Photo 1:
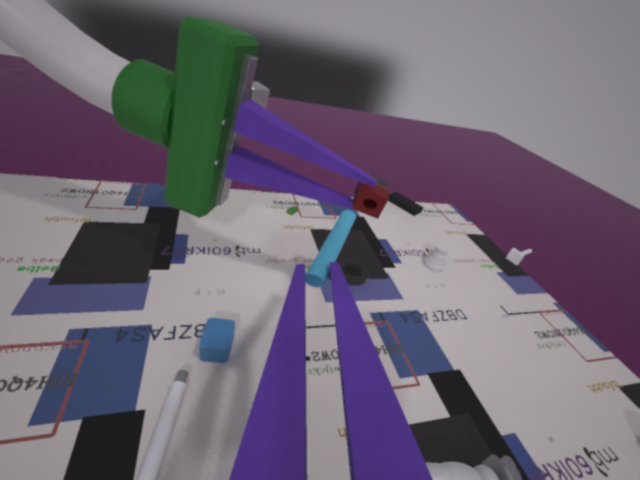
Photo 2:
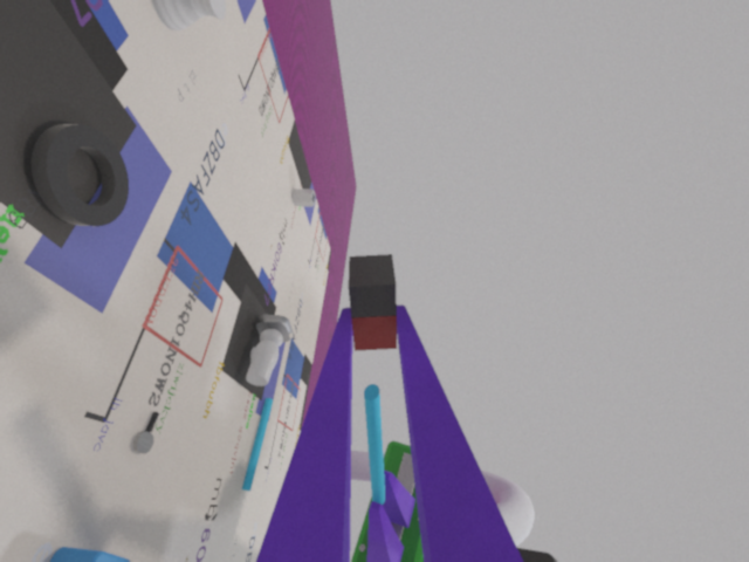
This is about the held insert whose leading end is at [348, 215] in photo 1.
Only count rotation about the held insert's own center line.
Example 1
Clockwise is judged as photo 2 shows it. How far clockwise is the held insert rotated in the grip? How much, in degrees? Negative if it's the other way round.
-13

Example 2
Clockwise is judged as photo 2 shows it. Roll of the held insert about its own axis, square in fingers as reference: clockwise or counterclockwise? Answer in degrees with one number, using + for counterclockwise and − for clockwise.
13

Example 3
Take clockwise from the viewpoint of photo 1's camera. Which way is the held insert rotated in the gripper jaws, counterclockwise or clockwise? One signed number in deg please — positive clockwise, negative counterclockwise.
13
